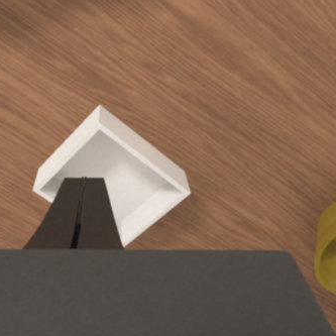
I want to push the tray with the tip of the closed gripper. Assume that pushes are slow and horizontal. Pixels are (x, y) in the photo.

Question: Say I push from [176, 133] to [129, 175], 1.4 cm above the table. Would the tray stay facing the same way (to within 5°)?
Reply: No.
